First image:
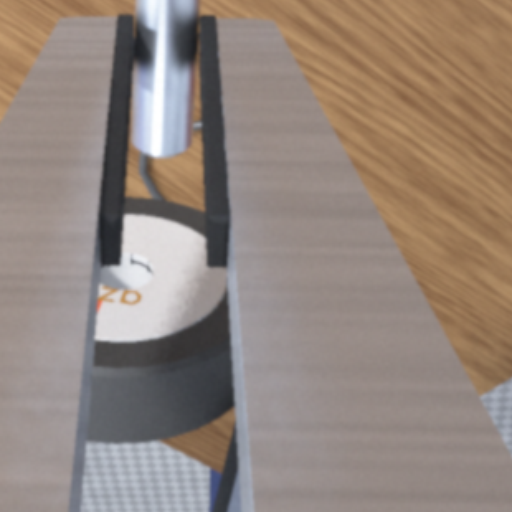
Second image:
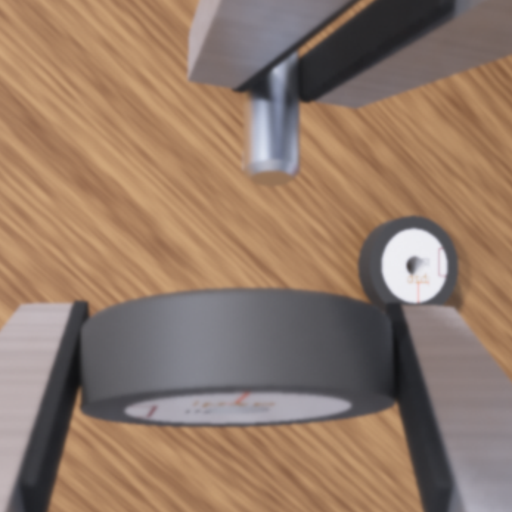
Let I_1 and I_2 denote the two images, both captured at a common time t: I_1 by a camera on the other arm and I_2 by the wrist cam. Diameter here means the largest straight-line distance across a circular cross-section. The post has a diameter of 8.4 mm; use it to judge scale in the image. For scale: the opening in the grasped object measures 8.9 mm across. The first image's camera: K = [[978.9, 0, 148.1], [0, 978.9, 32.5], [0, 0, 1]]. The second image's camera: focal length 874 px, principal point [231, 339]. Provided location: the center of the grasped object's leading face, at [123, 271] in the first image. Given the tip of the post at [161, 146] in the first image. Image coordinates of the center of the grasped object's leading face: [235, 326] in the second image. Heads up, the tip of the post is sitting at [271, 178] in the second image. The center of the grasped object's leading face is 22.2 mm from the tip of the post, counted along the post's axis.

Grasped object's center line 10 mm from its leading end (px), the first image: [123, 326]
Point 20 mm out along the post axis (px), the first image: [155, 268]
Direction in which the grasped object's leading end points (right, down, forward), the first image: [0.01, -0.93, -0.38]
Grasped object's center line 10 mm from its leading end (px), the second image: [237, 397]
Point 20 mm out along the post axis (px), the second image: [271, 311]
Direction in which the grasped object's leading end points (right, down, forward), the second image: [-0.02, -0.98, 0.21]
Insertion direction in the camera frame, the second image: [0.01, -0.98, 0.21]
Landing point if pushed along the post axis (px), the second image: [236, 178]
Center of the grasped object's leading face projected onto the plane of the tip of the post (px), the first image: [127, 138]
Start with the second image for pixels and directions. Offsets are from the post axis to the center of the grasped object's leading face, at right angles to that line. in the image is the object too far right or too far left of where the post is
too far left
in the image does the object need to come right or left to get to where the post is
right
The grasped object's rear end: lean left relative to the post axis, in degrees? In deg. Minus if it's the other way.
-2
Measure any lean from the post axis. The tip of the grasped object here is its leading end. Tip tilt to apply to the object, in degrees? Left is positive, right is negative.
-2°
